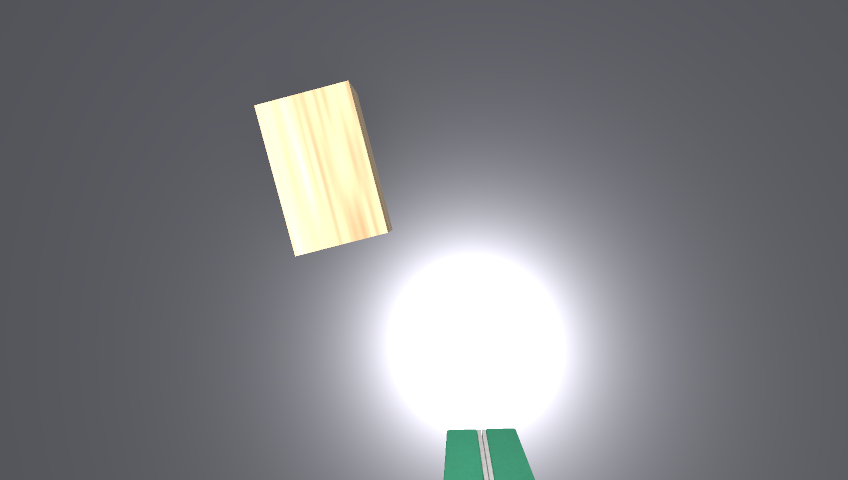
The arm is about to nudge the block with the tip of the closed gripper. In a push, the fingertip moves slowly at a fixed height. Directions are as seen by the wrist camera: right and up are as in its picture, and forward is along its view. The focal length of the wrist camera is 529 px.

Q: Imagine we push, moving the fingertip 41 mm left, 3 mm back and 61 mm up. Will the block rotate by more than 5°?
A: Yes

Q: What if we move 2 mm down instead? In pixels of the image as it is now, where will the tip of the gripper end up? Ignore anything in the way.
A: [481, 469]

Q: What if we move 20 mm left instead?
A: [401, 461]
